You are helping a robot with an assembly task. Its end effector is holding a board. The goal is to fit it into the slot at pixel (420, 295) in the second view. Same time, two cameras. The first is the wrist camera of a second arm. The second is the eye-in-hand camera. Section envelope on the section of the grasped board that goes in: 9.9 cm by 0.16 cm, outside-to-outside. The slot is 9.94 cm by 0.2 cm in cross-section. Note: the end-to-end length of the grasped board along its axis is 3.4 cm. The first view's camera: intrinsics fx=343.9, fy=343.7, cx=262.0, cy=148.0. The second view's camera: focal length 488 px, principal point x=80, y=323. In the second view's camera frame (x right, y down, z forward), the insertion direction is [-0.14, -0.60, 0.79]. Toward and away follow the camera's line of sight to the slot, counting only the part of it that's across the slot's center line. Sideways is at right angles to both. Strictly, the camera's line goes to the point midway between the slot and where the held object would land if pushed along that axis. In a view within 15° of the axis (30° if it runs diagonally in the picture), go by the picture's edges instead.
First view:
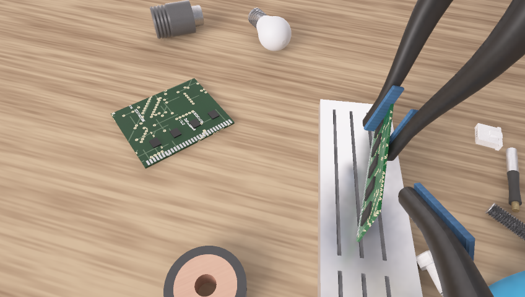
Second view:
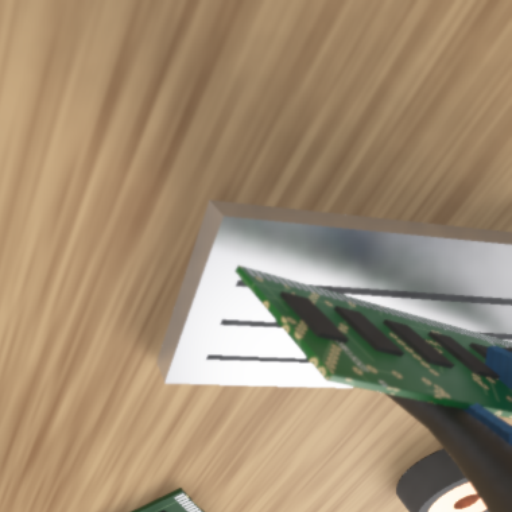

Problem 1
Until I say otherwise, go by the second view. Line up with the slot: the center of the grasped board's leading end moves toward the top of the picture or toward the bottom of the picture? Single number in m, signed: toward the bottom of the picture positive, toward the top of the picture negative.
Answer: -0.0057
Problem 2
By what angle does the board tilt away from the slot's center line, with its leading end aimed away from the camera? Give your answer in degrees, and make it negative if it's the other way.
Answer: -1
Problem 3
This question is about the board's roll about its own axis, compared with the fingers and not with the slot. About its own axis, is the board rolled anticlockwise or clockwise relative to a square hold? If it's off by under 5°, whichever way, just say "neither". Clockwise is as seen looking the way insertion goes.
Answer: clockwise
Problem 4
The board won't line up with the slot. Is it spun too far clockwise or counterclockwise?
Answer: It's spun 12° too far clockwise.
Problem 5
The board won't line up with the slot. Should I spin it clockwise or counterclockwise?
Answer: Spin it 12° counterclockwise.
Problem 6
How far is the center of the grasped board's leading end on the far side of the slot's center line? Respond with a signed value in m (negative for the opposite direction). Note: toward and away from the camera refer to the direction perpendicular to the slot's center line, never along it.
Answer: -0.0037
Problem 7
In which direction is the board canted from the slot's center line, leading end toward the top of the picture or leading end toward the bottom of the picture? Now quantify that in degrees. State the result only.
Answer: 1° down
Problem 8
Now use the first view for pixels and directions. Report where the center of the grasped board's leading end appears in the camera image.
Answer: x=369, y=162
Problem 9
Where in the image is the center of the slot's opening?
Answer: x=374, y=175
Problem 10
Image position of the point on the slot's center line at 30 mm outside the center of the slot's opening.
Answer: x=392, y=142
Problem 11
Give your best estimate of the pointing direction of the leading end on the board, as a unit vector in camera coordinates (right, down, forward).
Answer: [-0.04, 0.59, 0.81]
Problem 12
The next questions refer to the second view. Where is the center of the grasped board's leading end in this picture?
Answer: x=402, y=314
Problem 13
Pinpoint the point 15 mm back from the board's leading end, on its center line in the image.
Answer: x=450, y=353
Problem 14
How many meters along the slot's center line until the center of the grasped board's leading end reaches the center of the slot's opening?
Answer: 0.0036 m
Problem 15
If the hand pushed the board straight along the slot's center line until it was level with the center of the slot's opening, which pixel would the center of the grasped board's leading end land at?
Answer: x=393, y=305
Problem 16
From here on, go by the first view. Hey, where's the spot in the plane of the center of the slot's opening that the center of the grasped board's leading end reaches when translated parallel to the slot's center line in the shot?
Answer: x=368, y=166
